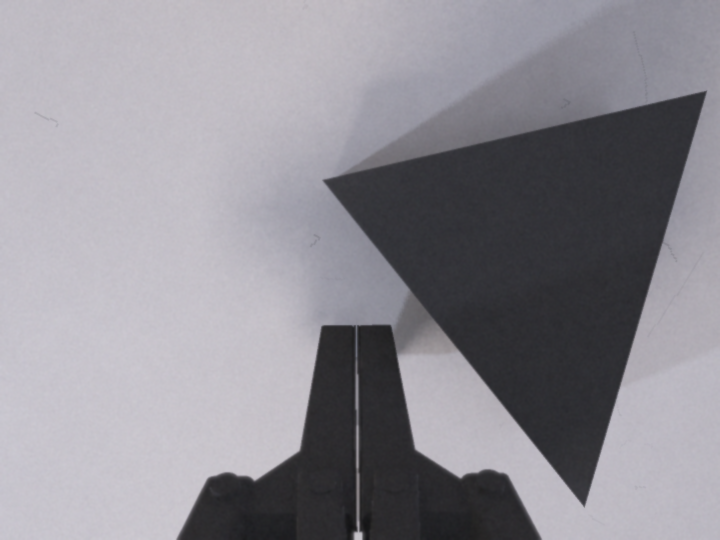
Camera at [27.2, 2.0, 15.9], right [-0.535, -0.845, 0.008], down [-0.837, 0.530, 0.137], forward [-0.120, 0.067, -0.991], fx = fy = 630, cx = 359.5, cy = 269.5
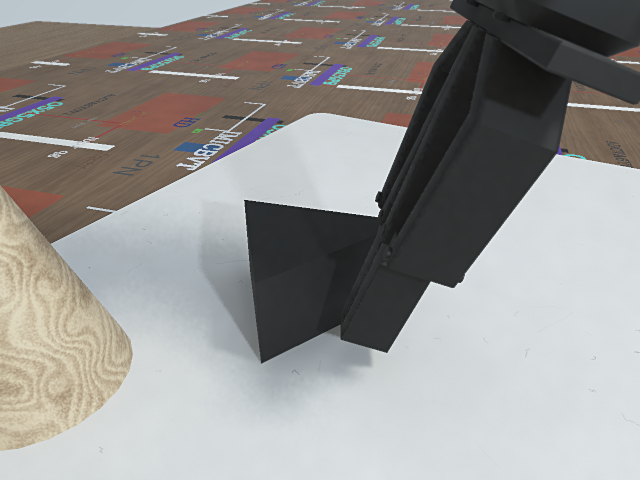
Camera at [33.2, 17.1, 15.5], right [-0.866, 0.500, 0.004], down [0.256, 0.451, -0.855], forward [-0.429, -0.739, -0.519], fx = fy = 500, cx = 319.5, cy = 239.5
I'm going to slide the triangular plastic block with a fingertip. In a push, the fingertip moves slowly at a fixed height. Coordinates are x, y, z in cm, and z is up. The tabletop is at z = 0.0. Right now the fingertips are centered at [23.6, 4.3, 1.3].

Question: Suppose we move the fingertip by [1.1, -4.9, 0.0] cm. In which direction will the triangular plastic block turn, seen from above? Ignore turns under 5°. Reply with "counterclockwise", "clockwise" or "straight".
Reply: clockwise

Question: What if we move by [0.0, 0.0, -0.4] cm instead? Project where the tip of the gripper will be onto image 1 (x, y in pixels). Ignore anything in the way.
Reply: [356, 356]

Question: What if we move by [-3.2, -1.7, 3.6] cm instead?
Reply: [525, 509]
